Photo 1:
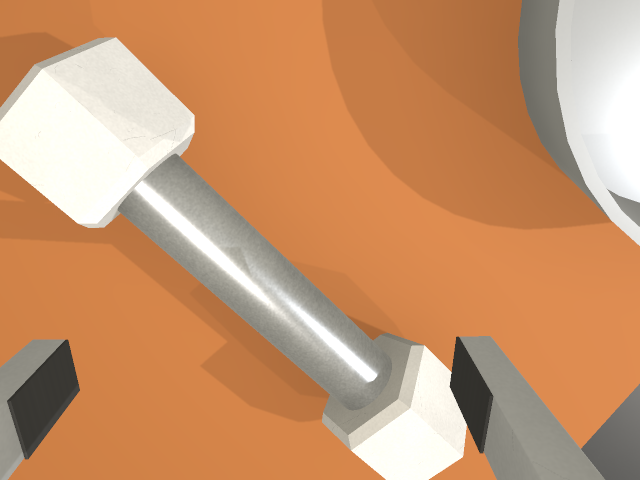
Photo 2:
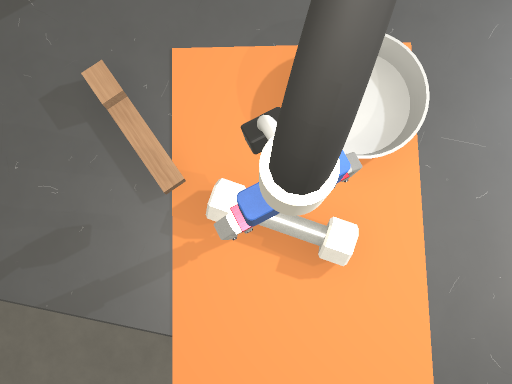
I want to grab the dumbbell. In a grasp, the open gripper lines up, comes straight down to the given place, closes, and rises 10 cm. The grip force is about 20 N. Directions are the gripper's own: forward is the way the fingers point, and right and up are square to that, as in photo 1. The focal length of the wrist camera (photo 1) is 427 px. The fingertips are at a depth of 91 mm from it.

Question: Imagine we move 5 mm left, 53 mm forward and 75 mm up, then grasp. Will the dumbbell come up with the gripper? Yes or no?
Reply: No

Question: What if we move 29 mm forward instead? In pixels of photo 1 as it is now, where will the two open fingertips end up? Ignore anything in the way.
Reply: [129, 299] and [420, 298]

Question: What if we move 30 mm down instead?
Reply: [99, 471] and [438, 467]

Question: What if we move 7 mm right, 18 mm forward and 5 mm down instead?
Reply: [142, 339] and [456, 337]
